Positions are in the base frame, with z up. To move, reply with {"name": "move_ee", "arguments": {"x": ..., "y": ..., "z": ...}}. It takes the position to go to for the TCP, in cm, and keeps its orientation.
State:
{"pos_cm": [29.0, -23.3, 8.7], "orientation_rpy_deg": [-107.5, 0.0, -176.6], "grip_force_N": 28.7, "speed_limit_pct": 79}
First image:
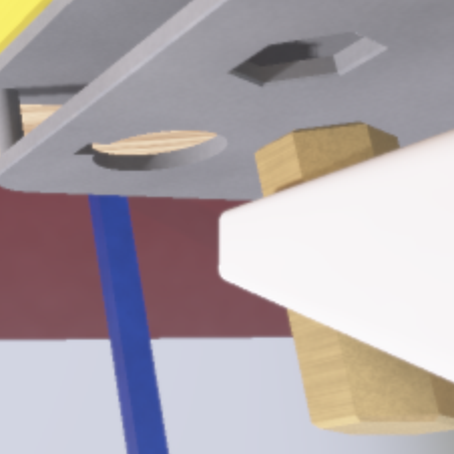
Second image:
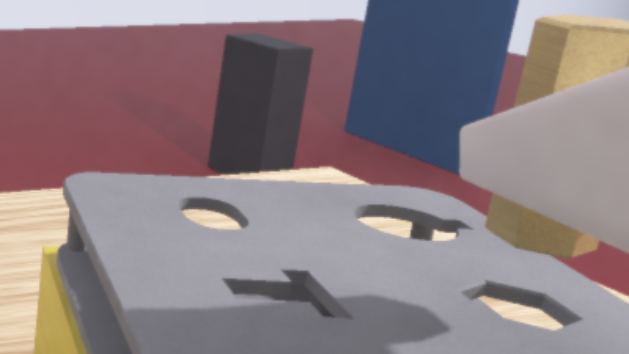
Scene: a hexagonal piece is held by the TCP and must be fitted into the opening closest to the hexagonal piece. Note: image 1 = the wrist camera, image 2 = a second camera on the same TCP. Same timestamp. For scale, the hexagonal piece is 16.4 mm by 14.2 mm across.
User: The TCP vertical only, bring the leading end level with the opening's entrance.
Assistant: {"name": "move_ee", "arguments": {"x": 29.0, "y": -23.3, "z": 7.4}}
